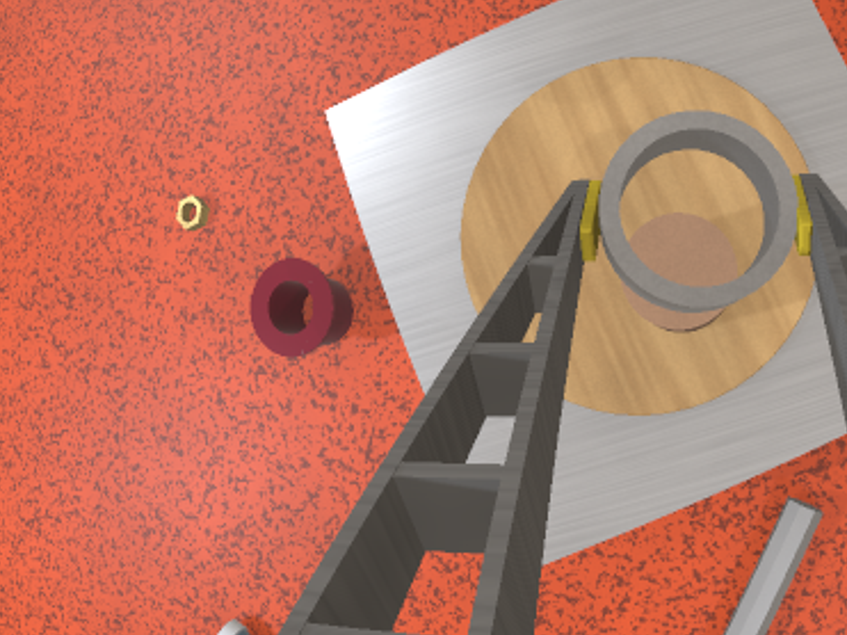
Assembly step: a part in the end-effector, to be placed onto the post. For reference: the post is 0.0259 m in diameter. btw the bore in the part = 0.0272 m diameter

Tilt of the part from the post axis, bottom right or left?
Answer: Left
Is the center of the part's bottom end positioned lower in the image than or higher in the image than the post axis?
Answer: Higher
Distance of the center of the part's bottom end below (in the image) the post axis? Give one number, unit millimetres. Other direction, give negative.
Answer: -6.3
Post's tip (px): x=678, y=270
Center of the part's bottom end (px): x=691, y=220
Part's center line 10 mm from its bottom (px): x=698, y=210
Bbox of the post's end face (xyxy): [620, 212, 737, 329]
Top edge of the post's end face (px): x=679, y=212
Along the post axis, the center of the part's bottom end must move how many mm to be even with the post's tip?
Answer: Hard to tell when looking along the axis: roughly 18 to 37 mm. A side view would help.
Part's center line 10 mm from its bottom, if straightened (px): x=691, y=211
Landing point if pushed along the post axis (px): x=693, y=242
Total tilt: 7°
